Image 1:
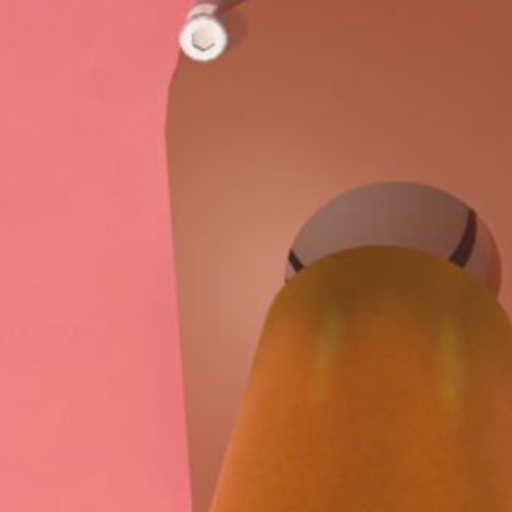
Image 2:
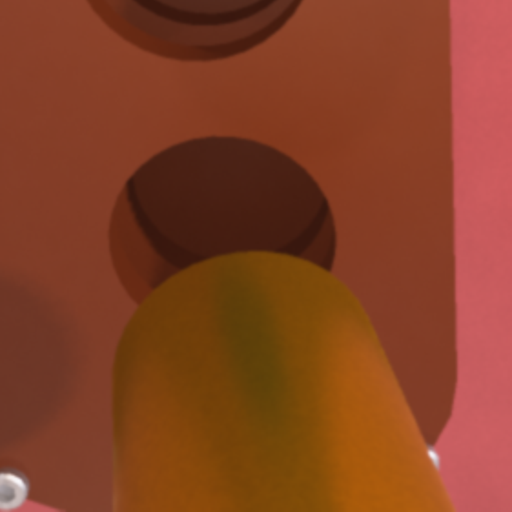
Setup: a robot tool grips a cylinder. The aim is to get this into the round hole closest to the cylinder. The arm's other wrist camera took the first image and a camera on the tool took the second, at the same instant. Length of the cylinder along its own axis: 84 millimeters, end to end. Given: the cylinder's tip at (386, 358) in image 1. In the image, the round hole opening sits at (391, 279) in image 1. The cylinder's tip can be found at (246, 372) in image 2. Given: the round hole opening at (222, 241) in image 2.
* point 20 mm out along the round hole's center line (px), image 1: (414, 366)
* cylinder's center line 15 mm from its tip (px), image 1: (380, 449)
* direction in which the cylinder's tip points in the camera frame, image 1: [0.23, -0.35, 0.91]
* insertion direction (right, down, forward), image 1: [0.08, -0.34, 0.94]
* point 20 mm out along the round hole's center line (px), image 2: (212, 332)
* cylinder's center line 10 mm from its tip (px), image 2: (260, 432)
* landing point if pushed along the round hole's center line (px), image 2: (253, 262)
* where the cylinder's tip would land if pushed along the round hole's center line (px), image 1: (364, 258)
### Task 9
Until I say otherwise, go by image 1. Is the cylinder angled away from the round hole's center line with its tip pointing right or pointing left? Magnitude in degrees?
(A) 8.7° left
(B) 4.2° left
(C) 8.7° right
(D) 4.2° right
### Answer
C
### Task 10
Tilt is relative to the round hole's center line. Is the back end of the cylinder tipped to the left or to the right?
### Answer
left
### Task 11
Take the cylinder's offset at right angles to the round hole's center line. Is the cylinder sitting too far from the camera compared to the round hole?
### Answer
No
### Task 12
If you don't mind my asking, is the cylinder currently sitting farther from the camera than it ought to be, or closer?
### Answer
closer
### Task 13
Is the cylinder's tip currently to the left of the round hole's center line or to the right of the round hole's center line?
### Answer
left
